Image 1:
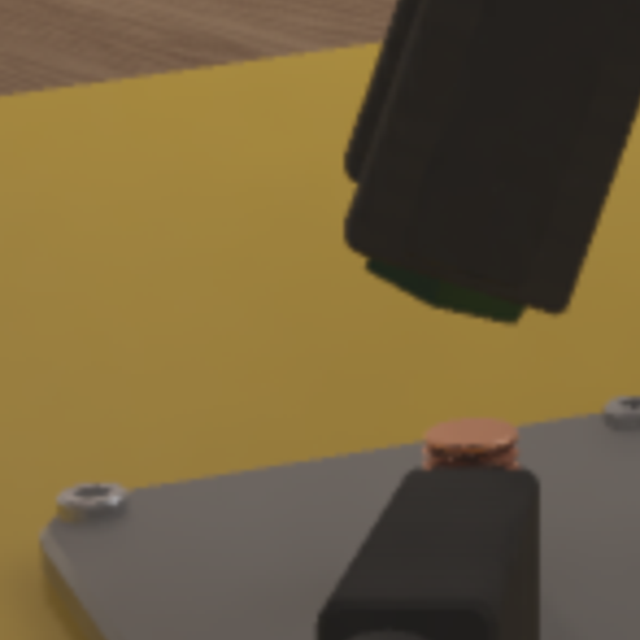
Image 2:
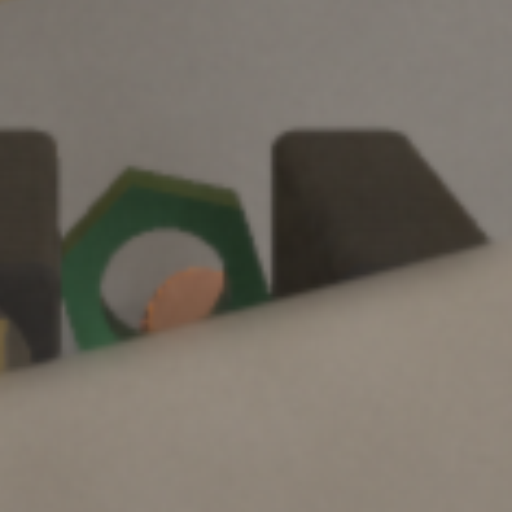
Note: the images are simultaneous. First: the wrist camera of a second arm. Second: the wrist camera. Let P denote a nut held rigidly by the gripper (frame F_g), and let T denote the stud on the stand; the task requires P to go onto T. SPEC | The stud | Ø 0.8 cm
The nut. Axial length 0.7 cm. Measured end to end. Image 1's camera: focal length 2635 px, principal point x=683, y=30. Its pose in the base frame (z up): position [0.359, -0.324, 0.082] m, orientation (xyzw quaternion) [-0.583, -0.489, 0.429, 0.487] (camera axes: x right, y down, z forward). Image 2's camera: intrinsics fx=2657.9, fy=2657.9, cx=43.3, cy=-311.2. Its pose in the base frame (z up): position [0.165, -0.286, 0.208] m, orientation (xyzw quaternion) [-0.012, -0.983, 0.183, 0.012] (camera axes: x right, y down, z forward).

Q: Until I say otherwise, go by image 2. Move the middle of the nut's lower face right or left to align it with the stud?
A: Right

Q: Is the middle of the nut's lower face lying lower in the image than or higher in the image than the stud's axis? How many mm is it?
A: 1.6 mm higher

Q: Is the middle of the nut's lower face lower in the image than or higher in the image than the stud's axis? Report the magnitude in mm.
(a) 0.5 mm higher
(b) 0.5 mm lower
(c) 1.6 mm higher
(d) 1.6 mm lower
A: c

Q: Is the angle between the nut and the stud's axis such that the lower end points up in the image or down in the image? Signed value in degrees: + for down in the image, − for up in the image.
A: -21
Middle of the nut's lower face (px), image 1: x=447, y=289
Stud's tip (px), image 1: x=470, y=431
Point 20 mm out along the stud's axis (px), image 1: x=461, y=193
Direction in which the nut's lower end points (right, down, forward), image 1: [-0.34, 0.93, 0.12]
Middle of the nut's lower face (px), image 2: x=161, y=271
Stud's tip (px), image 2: x=201, y=322
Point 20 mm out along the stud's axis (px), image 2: x=225, y=279
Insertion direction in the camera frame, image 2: [-0.02, 0.36, 0.93]
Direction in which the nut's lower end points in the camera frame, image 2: [0.00, 0.00, 1.00]
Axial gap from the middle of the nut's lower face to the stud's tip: 13.0 mm
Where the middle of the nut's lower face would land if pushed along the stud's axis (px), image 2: x=149, y=299
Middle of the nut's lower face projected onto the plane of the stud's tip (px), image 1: x=453, y=446

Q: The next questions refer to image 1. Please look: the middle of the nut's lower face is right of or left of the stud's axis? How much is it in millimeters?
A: 1.5 mm left

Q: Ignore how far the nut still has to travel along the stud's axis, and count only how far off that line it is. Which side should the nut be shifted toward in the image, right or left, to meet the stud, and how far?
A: Right, 1.5 mm
